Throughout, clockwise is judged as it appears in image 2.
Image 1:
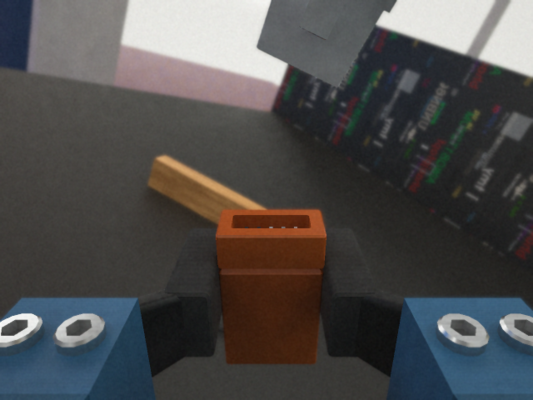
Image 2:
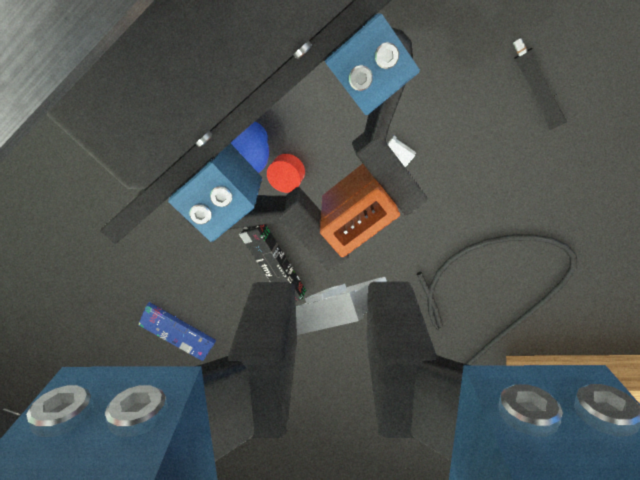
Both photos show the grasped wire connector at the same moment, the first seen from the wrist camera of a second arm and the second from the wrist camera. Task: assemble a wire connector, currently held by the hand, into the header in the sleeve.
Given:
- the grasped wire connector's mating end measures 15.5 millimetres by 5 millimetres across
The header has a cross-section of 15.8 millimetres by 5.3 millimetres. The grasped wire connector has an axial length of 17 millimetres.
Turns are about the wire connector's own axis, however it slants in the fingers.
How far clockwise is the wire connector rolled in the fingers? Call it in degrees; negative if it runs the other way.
-22
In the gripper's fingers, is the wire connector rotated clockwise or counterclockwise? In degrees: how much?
counterclockwise, 22°
